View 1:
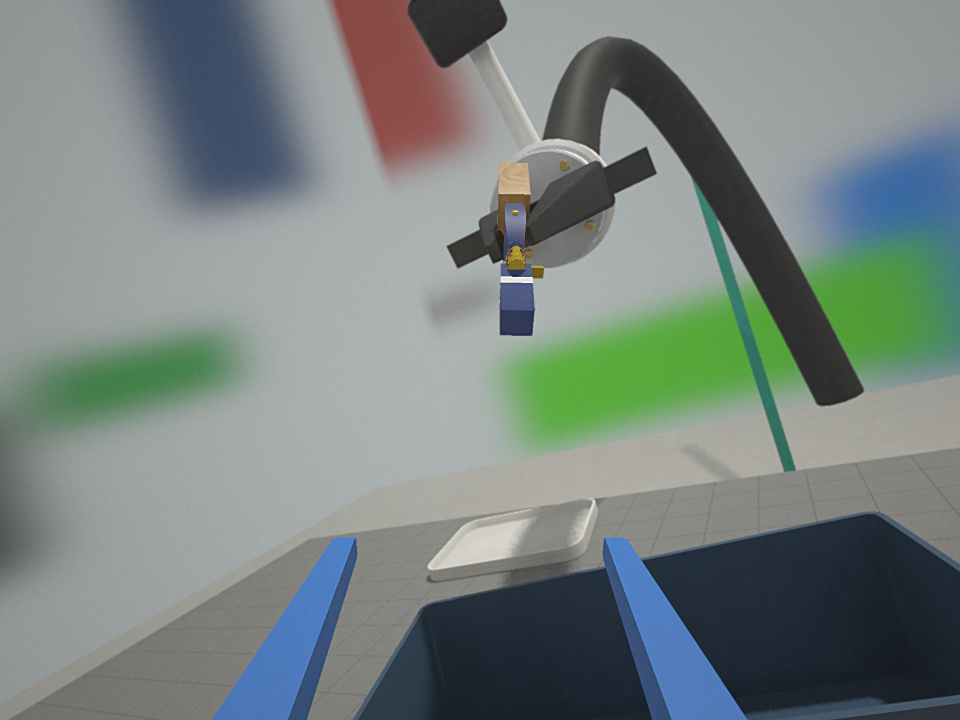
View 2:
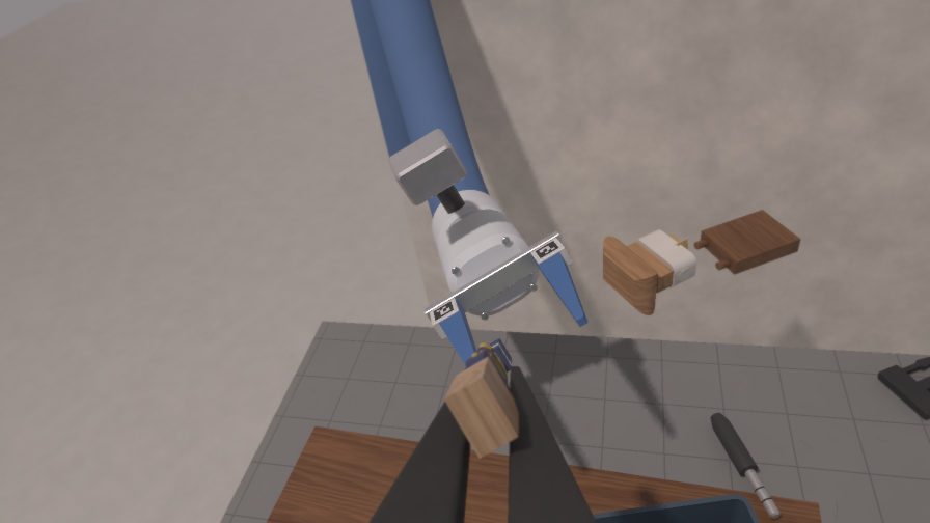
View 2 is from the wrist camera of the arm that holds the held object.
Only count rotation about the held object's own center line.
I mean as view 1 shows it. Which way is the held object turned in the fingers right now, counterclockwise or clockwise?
clockwise
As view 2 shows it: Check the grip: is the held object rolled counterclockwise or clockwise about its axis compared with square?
counterclockwise
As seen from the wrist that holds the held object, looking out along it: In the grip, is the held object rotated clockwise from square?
no
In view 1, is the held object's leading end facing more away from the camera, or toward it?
toward
